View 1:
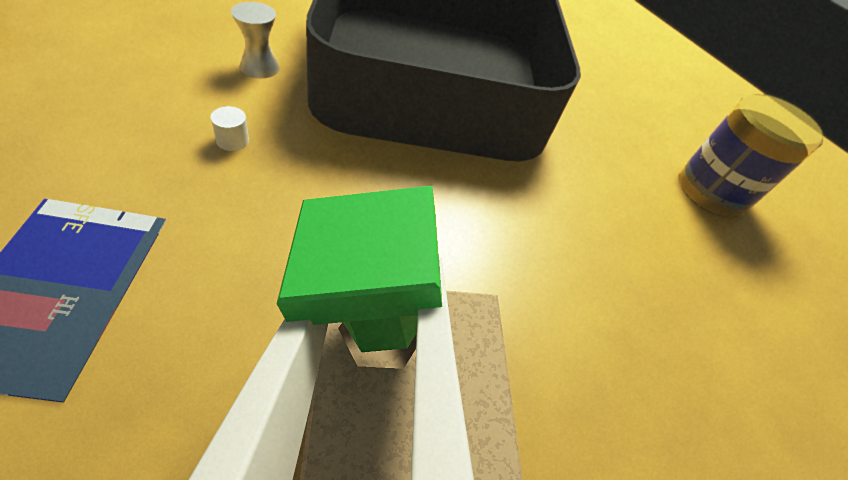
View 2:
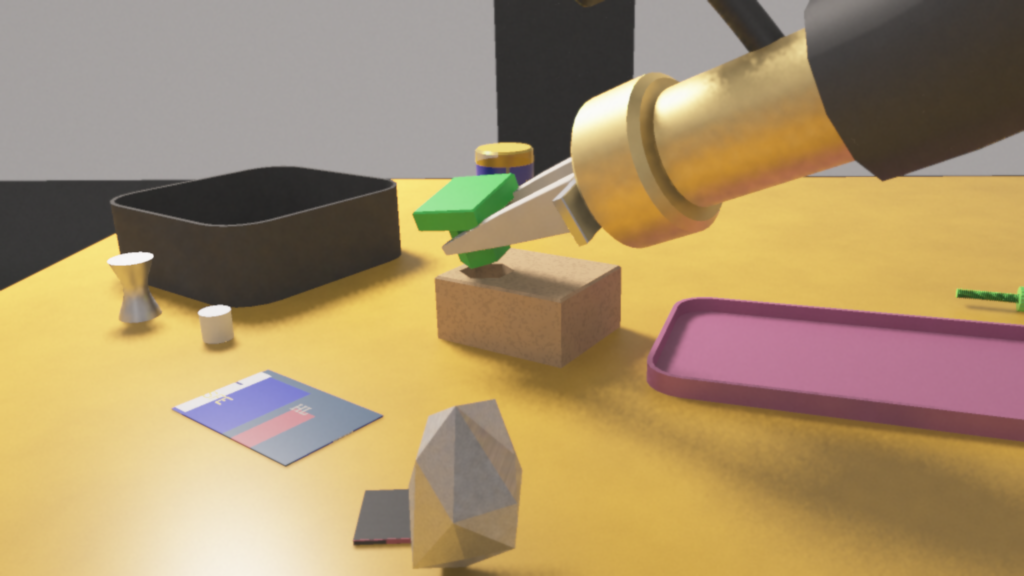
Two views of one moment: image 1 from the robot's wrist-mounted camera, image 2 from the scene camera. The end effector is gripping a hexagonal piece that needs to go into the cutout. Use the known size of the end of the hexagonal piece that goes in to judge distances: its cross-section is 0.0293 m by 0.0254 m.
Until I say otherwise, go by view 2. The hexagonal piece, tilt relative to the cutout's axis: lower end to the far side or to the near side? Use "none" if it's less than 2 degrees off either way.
far side

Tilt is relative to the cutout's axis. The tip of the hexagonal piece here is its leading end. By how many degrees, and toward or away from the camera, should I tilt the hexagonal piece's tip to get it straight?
8.8 degrees, toward the camera.

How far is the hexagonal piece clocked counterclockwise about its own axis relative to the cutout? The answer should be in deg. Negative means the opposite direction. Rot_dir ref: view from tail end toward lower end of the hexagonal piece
+0.4

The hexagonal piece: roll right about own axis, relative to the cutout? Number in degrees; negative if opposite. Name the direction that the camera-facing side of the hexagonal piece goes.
+0.4

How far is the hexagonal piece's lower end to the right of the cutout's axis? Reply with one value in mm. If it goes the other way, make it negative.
0

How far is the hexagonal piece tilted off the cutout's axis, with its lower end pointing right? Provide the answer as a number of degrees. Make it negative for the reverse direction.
+16.5

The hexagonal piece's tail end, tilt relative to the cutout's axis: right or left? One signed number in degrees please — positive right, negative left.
-16.5

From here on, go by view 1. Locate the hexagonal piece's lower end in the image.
(385, 317)

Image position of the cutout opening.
(382, 330)

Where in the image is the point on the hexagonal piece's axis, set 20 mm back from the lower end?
(374, 278)

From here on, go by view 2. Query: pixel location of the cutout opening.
(486, 270)

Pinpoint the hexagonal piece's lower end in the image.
(485, 254)

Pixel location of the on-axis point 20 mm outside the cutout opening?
(485, 235)

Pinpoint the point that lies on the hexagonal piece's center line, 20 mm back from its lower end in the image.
(473, 222)

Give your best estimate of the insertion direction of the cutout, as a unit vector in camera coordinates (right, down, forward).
[0.02, 0.95, 0.32]

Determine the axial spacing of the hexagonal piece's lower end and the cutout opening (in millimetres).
9

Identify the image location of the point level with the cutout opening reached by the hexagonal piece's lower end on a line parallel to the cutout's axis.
(486, 270)

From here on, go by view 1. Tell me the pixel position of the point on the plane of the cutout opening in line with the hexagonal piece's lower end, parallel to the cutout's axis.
(382, 329)

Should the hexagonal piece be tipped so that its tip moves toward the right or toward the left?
Its tip should move toward the left.

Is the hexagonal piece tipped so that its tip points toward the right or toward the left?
Its tip points toward the right.
